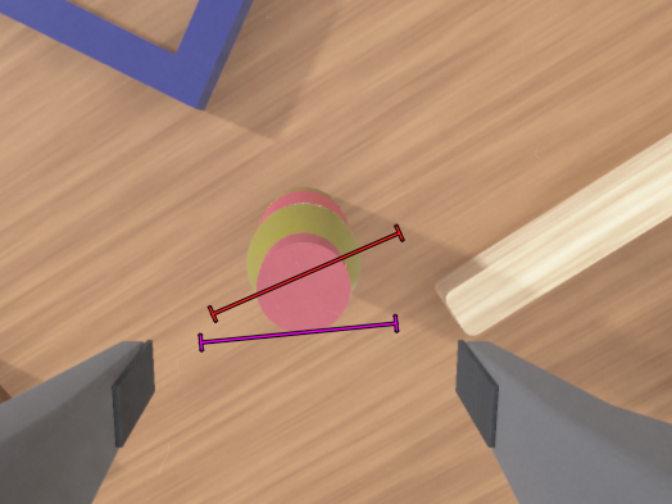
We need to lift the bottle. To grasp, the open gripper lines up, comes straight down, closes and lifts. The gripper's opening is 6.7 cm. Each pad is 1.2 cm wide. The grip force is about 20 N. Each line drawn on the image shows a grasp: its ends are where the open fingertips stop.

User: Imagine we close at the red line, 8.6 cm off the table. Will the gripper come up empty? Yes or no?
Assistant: No
